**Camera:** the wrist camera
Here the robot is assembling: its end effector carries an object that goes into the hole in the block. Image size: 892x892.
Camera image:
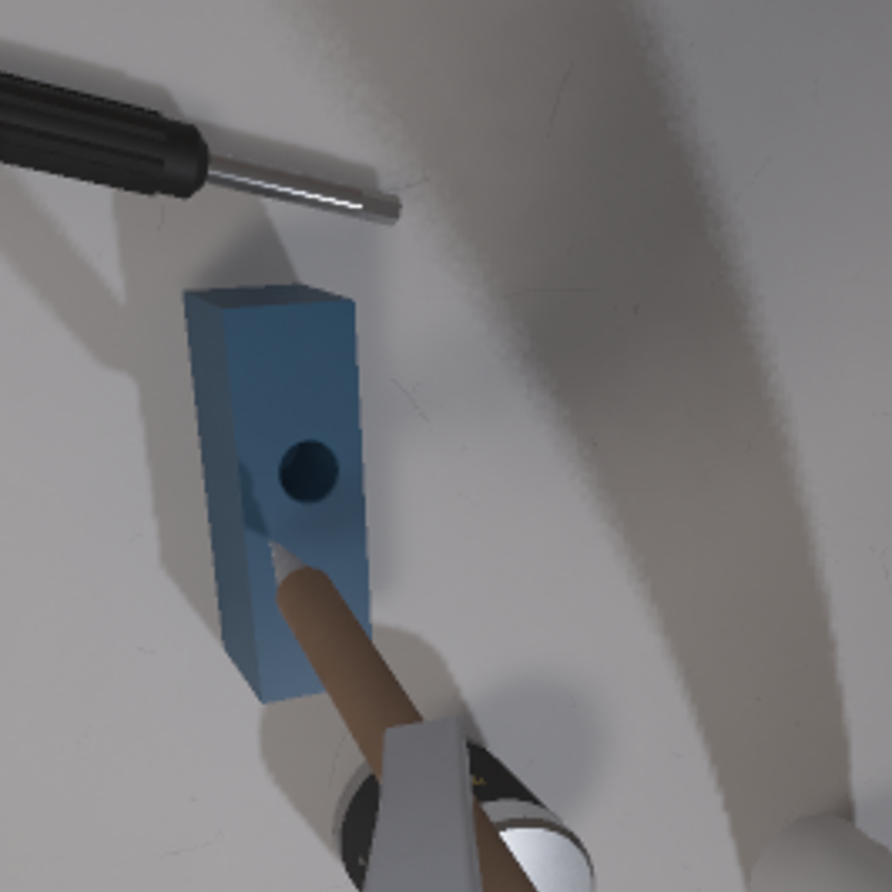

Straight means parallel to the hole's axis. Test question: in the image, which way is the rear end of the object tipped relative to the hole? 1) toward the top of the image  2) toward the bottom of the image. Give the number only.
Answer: 2

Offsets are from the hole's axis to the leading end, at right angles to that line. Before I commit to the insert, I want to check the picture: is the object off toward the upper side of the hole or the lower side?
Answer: It's off toward the lower side in the picture.

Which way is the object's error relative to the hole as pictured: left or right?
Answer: Left
